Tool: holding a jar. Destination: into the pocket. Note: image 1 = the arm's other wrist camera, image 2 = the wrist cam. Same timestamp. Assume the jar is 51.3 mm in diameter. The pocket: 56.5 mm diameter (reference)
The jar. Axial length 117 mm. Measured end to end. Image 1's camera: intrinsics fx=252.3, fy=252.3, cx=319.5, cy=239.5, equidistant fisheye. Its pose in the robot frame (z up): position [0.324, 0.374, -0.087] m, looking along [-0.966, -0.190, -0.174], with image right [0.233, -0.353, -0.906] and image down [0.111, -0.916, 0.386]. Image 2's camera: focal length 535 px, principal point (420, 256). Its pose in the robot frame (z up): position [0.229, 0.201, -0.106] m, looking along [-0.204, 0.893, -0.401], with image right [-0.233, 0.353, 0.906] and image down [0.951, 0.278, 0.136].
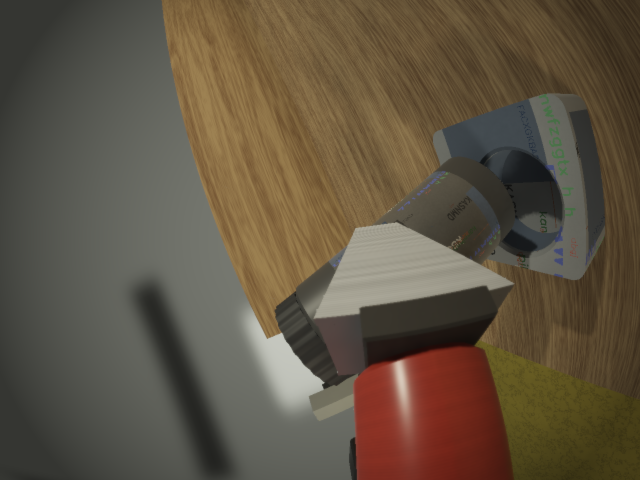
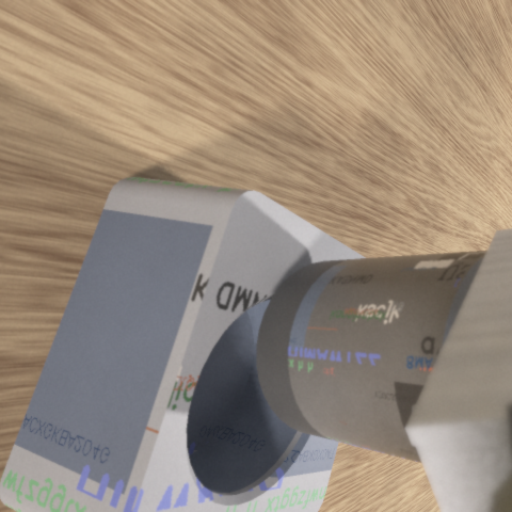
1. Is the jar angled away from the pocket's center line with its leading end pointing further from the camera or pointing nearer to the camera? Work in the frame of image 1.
Nearer

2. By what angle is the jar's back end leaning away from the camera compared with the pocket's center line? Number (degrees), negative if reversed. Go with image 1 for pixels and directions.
12

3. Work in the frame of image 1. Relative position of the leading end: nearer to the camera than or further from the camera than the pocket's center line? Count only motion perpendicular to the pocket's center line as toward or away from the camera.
Further

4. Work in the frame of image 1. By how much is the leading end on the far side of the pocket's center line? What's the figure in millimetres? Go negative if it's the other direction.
13.5

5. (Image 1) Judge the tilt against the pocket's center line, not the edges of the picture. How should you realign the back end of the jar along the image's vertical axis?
Tilt it up

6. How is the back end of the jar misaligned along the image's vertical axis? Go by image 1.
Tilted down
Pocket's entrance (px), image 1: (514, 204)
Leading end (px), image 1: (478, 195)
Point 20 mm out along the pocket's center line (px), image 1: (494, 217)
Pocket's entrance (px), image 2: (270, 395)
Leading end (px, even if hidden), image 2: (325, 345)
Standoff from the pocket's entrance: 8.9 mm
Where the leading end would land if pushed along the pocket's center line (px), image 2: (301, 339)
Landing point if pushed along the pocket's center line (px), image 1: (487, 191)
